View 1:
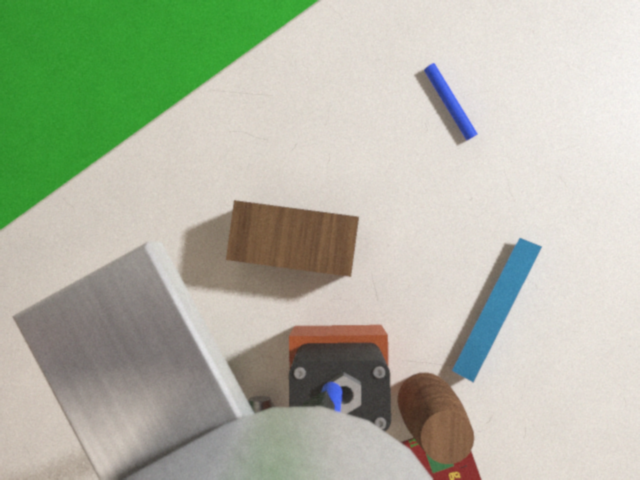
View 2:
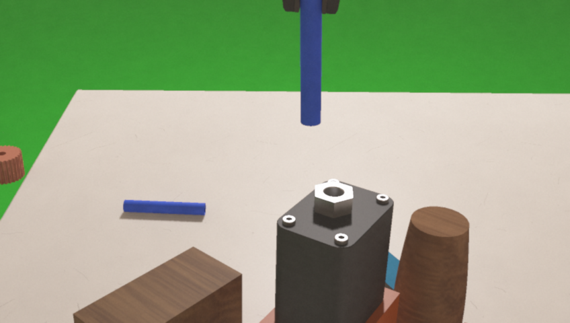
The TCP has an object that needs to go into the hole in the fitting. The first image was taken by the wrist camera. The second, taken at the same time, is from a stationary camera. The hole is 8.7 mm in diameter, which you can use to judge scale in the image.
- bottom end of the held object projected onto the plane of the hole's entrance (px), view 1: x=332, y=374
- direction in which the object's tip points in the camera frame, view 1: [0.06, 0.04, 1.00]
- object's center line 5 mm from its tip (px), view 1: x=331, y=395
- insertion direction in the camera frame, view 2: [-0.03, 0.89, 0.46]
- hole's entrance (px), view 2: x=333, y=191
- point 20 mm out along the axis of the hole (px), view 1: x=344, y=407
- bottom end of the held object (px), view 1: x=331, y=392
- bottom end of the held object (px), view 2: x=310, y=122
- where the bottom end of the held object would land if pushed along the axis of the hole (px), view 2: x=307, y=190
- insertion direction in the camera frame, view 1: [0.03, 0.01, 1.00]
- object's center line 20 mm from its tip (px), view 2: x=310, y=75
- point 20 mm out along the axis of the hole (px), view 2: x=336, y=149
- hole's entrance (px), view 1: x=344, y=395
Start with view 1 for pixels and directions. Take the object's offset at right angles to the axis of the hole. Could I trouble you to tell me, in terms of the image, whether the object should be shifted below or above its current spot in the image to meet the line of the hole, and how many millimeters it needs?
Below, 10 mm
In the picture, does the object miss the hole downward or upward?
It misses upward in the picture.
